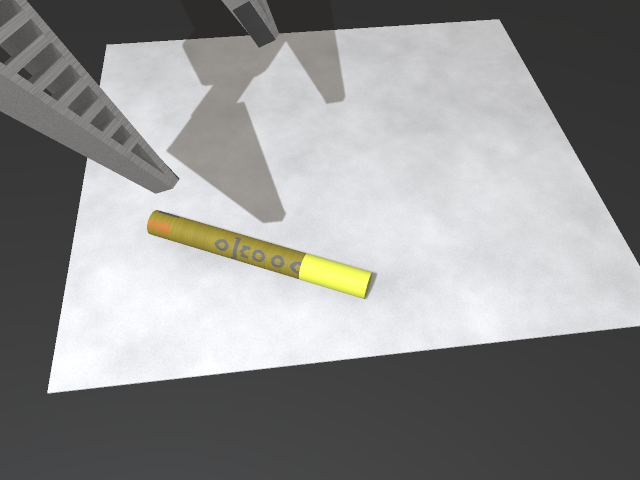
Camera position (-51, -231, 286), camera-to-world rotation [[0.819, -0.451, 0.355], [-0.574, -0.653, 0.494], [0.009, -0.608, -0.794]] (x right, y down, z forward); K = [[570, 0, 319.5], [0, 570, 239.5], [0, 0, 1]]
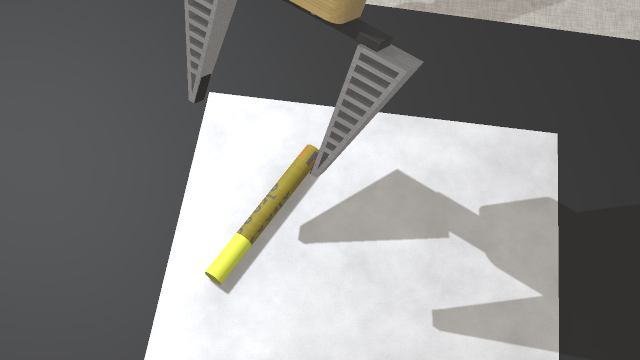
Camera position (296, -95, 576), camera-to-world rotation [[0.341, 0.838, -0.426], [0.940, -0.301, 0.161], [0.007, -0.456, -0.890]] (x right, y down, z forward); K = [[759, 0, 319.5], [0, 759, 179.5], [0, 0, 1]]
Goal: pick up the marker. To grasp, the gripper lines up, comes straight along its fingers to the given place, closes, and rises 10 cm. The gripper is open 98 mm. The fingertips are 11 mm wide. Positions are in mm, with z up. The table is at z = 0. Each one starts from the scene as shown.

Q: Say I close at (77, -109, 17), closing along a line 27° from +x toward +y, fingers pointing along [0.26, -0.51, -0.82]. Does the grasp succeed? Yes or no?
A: No

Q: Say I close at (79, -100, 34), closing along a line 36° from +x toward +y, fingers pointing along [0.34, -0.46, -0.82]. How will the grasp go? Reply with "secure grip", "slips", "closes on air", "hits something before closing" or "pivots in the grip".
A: closes on air

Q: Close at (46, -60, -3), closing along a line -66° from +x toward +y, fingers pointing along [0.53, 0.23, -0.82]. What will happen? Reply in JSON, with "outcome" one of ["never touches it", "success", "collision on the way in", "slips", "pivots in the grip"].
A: {"outcome": "collision on the way in"}

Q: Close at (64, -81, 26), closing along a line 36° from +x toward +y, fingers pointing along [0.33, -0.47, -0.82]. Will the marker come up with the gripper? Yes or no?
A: No

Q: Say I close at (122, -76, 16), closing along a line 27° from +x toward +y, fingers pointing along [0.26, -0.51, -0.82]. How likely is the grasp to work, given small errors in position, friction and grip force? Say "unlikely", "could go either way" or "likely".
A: unlikely

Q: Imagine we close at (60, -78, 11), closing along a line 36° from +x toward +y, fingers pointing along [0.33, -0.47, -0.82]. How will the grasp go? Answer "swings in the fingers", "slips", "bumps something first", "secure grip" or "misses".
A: secure grip

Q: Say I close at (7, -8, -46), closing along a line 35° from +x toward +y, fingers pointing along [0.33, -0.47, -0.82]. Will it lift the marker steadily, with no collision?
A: No
